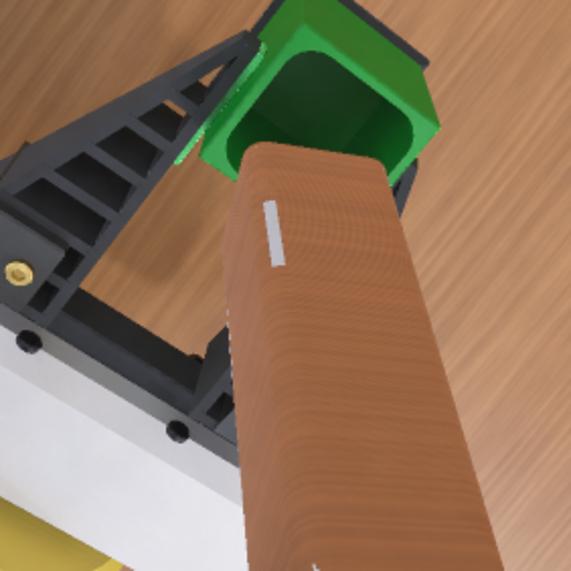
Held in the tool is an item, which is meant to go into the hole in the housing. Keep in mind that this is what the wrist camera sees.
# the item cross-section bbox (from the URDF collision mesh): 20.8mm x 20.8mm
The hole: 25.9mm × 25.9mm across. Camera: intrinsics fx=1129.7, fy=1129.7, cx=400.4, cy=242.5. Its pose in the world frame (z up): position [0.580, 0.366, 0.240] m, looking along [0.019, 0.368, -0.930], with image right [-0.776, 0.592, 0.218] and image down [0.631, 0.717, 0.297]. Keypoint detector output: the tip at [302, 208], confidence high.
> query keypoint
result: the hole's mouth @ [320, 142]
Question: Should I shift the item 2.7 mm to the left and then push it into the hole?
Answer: No. That move goes the wrong way. Swing the item's back end 6.4 degrees to the left and 12.9 degrees nearer to the camera, pivoting on its tip. Roll it 24.3 degrees clockwise, as seen from its back end. Move the item 2.7 mm to the right. Then push it straight in.
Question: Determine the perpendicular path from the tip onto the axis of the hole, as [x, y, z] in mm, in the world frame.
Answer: [-1.8, 2.1, 0.3]
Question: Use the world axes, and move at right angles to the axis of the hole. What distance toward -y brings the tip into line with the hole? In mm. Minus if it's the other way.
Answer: -2.1
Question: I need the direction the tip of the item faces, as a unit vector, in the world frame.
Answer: [-0.23, -0.24, -0.94]
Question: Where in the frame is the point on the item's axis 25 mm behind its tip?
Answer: [323, 320]
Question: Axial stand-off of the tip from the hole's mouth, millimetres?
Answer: 30.5 mm
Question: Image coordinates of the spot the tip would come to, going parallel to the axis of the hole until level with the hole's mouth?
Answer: [304, 139]
